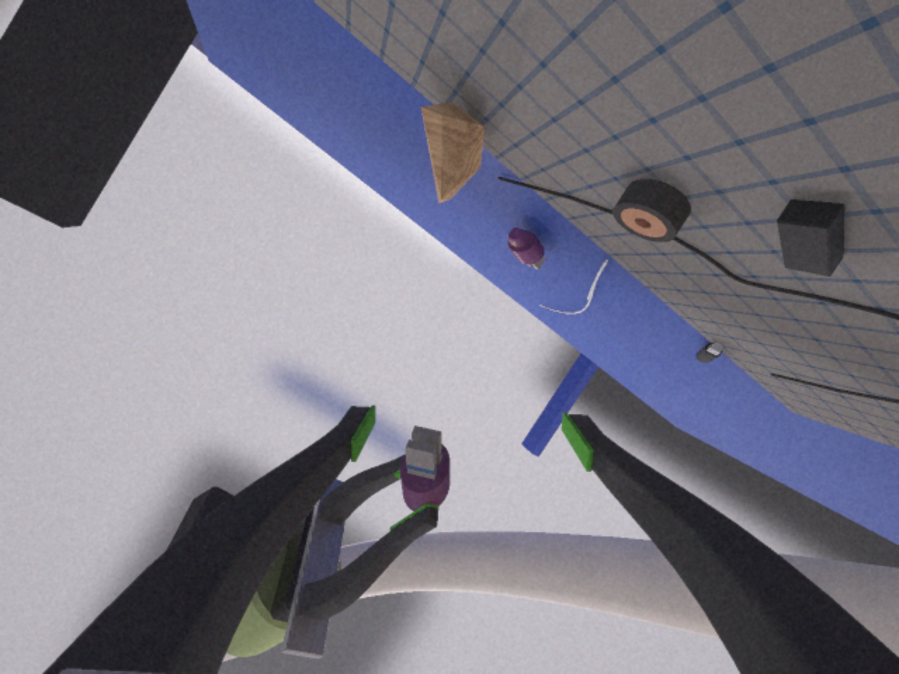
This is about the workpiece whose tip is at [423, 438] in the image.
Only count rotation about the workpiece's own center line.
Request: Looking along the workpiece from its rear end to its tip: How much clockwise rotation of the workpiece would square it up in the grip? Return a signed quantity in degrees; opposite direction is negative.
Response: 18
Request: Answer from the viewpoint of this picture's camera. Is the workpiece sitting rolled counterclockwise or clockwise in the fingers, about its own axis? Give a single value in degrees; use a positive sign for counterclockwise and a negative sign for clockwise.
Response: -18
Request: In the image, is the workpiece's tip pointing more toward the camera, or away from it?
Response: Toward
